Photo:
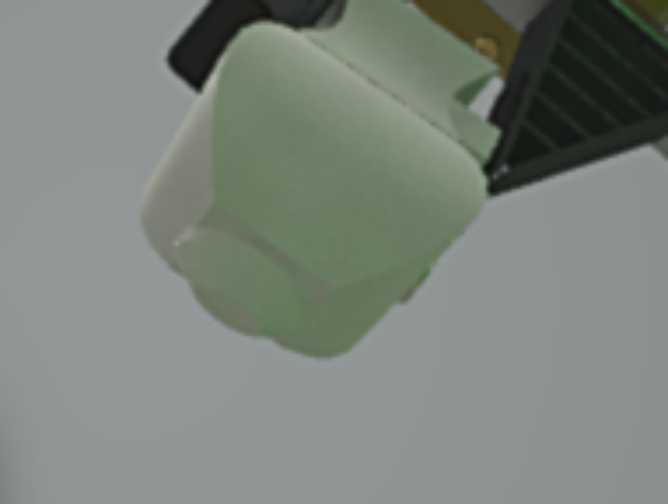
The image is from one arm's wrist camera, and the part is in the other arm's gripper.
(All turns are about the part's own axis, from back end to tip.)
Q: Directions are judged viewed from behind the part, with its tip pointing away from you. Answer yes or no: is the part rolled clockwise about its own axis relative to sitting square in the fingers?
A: Yes

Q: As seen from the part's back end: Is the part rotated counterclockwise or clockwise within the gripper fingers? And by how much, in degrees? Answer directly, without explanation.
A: Clockwise, 8 deg

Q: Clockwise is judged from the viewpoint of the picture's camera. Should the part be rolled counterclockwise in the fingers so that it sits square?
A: No

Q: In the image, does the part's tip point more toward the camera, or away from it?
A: Toward
